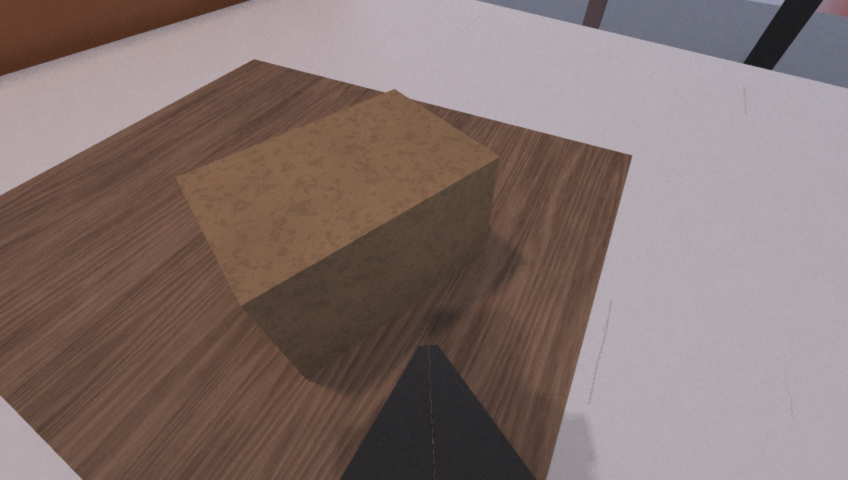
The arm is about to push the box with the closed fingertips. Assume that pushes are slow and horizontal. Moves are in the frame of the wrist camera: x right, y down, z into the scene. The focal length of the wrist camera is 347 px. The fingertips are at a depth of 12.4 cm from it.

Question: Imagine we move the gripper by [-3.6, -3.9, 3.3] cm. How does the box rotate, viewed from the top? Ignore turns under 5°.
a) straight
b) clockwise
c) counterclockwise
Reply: b
